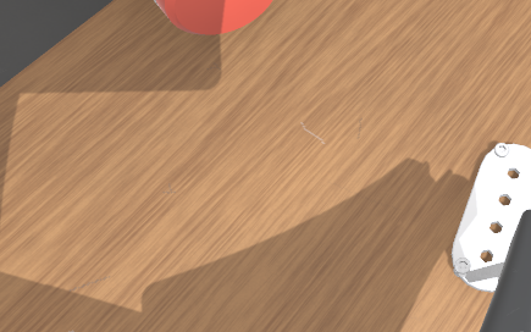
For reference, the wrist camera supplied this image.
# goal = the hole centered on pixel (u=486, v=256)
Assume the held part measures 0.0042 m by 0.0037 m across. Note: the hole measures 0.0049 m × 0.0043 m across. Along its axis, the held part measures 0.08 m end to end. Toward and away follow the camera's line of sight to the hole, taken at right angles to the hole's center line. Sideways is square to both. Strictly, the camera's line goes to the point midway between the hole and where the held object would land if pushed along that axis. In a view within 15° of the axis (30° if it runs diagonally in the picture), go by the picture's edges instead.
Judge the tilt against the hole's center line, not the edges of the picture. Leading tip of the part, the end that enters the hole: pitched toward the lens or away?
Away
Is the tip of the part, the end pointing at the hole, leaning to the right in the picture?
No
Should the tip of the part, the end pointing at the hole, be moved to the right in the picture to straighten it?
Yes
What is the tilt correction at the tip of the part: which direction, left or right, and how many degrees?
Right, 13°
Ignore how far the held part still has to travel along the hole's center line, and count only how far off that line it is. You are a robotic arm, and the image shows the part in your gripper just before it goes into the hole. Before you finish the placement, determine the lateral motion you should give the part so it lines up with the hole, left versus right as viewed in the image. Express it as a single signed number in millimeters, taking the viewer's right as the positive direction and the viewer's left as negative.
+1.7 mm
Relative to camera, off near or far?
Near
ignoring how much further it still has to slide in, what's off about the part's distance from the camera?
it's too close
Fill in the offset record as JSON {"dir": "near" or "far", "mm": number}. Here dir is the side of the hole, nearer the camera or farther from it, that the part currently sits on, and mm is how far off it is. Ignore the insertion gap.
{"dir": "near", "mm": 10.8}
